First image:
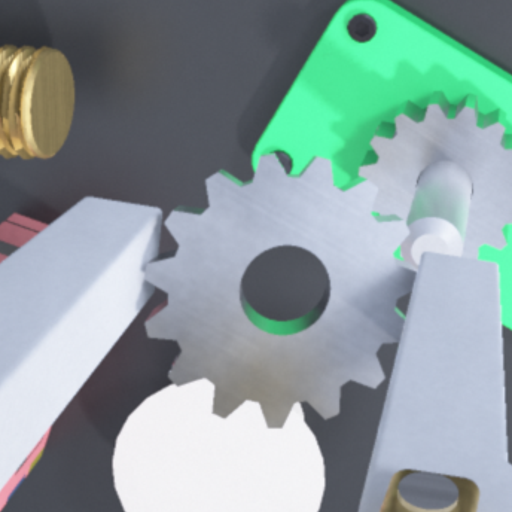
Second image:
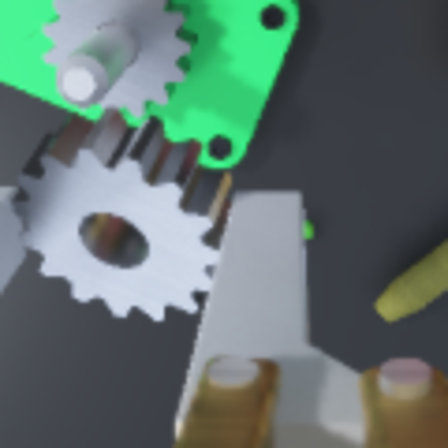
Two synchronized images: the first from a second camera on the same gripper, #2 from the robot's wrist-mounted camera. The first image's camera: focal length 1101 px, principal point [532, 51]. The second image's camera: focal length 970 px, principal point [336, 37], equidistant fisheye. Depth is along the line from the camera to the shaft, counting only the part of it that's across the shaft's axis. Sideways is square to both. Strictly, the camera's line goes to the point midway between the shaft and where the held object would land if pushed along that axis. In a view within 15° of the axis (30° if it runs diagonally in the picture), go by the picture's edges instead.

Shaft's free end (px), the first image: [430, 251]
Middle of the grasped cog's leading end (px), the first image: [284, 279]
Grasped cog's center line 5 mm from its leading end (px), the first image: [285, 284]
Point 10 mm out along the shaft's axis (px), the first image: [424, 279]
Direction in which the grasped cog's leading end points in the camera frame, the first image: [-0.23, 0.07, 0.97]
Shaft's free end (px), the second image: [78, 84]
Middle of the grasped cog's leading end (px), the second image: [136, 196]
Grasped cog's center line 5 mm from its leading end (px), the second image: [124, 219]
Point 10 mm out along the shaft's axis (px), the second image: [63, 100]
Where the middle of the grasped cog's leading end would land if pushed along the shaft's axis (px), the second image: [172, 126]
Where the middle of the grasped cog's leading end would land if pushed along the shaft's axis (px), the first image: [331, 188]
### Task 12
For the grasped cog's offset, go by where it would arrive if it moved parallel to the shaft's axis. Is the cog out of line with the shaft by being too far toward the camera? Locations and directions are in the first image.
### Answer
Yes
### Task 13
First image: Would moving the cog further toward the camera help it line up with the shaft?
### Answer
No
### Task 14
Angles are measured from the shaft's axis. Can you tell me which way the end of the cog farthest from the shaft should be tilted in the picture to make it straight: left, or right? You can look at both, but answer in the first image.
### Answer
Left
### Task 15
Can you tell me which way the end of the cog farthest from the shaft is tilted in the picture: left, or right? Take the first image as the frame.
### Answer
Right
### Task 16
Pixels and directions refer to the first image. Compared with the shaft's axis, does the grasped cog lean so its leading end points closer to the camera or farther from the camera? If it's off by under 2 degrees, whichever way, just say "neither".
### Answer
Farther
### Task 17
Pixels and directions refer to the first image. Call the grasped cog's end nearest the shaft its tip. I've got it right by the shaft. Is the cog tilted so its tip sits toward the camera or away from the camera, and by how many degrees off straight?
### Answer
Tip away from the camera, 20.3°
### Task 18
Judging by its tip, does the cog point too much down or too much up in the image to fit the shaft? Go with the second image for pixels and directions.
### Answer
up
